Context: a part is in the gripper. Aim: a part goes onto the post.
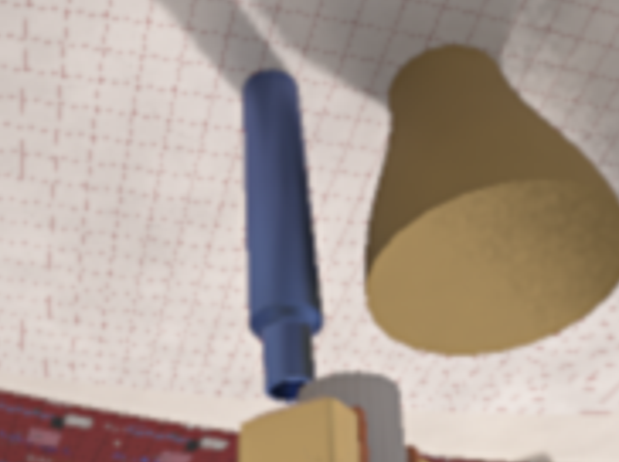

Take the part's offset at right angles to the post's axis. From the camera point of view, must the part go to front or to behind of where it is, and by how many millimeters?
To behind, 41.7 mm

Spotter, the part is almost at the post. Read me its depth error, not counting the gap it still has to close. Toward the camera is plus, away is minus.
+41.7 mm

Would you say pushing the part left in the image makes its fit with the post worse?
No

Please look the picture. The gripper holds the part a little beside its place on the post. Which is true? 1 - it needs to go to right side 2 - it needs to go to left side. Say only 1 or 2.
2
